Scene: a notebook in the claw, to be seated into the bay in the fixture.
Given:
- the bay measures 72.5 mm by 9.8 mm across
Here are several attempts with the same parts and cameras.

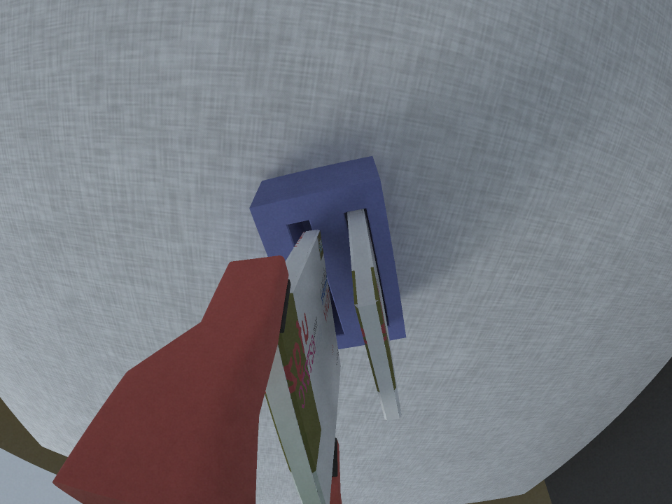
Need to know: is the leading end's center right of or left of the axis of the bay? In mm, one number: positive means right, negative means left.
+2.5
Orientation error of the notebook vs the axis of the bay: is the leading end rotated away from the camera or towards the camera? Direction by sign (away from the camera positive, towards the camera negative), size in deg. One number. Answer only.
+17
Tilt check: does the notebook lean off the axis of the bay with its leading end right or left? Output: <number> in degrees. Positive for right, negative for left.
+5
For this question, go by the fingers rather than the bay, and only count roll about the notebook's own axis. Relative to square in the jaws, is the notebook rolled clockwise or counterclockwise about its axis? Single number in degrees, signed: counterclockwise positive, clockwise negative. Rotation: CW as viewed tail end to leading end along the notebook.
0
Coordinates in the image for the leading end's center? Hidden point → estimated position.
[323, 303]

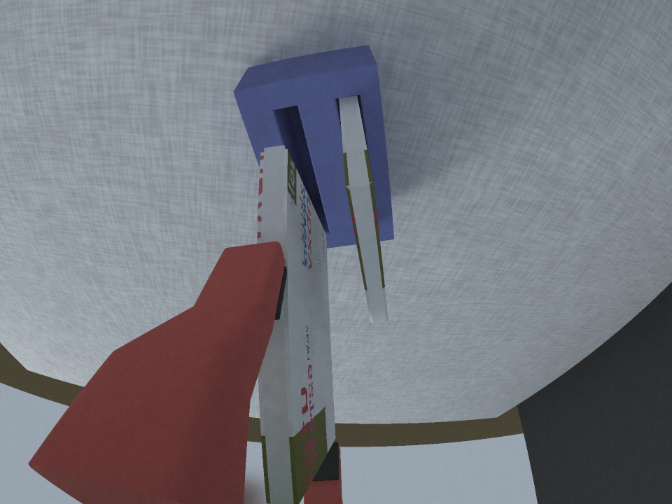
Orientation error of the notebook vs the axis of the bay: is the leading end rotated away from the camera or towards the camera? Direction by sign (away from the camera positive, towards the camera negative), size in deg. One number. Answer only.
-26
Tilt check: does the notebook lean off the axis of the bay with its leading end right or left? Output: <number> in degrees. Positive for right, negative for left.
-4
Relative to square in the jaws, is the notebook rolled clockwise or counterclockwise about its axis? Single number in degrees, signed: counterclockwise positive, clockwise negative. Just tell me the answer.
-1
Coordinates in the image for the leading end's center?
[301, 199]

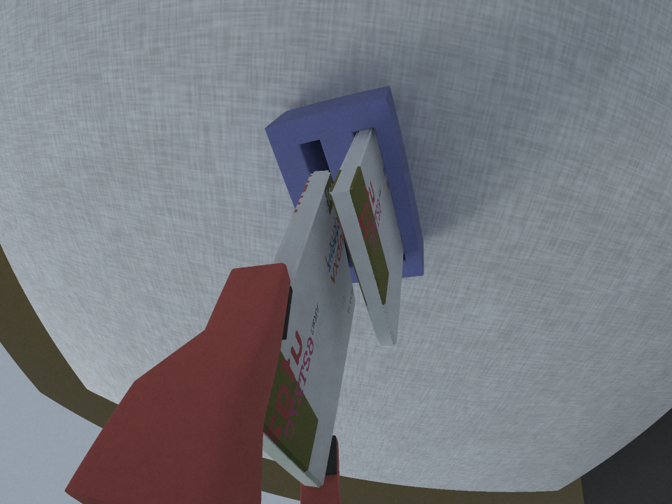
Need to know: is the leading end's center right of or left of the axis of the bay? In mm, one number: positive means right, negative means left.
+7.3
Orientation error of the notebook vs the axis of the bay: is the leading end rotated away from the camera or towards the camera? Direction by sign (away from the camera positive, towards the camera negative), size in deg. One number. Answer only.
-6
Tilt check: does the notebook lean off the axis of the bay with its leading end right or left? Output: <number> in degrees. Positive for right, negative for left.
-3
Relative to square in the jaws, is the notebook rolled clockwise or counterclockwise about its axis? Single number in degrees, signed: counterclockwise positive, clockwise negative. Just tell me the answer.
0
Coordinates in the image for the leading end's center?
[336, 244]

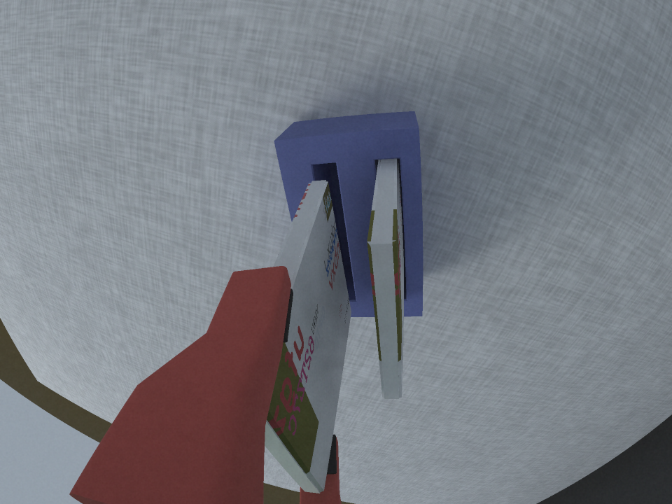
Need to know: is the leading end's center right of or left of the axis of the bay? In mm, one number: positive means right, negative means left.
+0.3
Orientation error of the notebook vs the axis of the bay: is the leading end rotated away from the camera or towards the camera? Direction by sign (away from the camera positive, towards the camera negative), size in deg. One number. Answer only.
-4
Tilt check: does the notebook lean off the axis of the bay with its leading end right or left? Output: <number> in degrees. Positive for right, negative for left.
-2
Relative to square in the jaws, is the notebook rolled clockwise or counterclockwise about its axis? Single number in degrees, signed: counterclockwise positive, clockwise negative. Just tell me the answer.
0
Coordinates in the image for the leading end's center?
[333, 254]

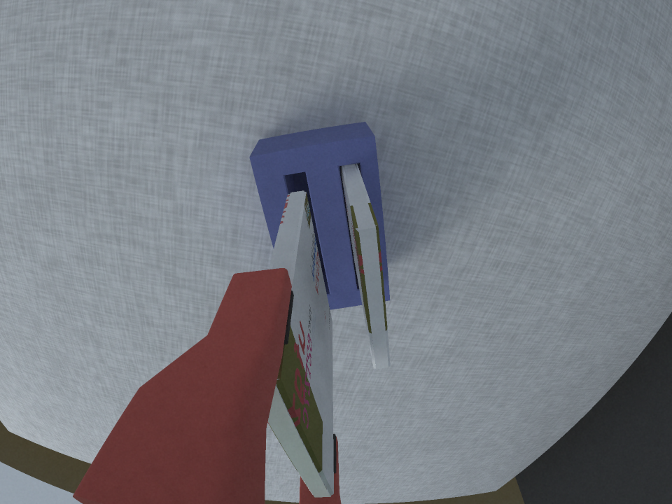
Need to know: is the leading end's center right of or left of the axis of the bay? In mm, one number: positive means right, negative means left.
+1.7
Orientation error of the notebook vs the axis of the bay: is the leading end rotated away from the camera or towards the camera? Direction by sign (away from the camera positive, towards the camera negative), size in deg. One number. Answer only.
-1
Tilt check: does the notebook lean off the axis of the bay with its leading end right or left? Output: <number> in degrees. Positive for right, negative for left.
+3
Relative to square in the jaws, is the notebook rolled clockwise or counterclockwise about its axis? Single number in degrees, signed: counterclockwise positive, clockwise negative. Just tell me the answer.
0
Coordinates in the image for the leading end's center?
[312, 264]

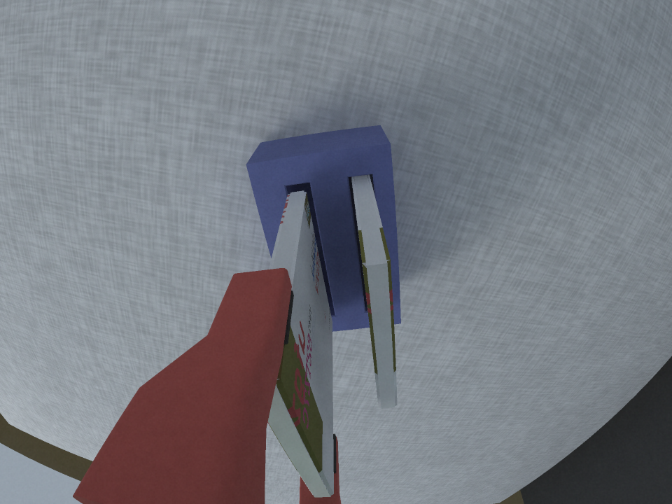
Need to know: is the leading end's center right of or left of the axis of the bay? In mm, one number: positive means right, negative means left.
0.0
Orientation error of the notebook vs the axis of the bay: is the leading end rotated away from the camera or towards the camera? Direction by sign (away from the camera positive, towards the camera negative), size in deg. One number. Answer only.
0
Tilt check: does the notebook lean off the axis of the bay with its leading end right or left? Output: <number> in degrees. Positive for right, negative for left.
0
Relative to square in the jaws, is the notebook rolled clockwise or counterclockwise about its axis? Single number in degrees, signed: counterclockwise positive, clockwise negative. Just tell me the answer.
0
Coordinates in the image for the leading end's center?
[312, 264]

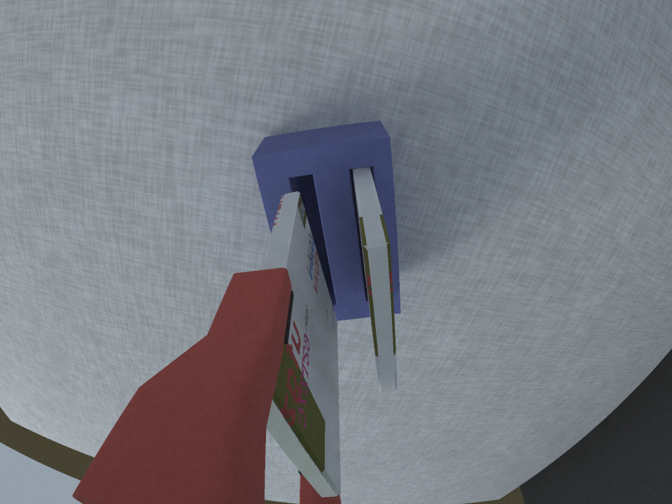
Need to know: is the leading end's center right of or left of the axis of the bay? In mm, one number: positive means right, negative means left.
-0.8
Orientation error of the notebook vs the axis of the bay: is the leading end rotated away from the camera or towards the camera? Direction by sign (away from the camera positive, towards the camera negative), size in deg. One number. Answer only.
0
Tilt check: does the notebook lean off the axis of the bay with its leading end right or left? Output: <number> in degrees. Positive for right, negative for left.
0
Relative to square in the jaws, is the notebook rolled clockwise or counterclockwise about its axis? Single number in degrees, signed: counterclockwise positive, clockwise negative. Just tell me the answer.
+4
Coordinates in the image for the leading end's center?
[312, 264]

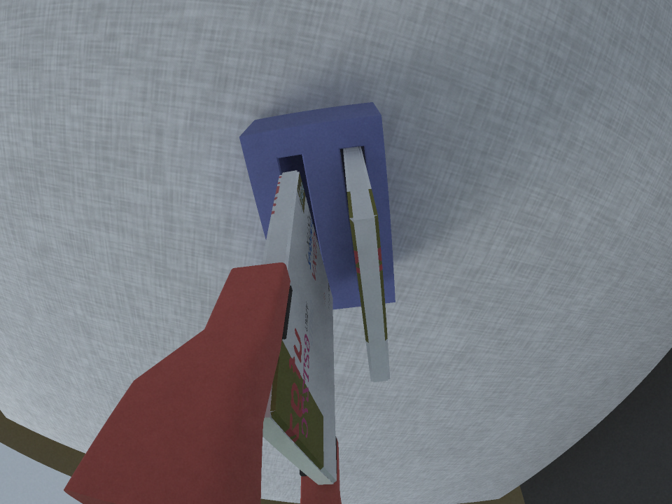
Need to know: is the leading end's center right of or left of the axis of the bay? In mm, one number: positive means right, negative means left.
+2.3
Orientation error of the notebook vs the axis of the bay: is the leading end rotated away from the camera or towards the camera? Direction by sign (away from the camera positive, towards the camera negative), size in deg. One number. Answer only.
-9
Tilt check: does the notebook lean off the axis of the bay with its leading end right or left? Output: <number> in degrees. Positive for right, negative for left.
-2
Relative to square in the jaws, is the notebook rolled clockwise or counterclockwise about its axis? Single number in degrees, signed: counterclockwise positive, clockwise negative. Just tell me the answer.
+2
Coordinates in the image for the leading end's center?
[309, 242]
